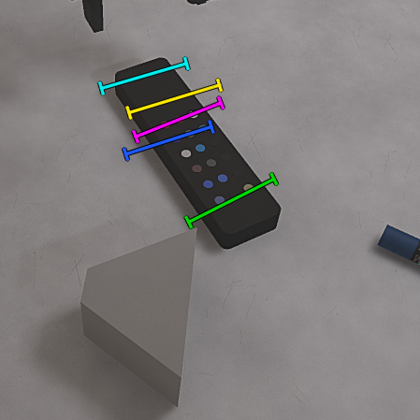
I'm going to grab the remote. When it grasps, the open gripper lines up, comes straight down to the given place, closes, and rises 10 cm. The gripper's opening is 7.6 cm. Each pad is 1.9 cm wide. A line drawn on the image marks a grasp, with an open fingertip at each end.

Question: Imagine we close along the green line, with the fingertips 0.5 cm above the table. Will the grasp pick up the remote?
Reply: Yes
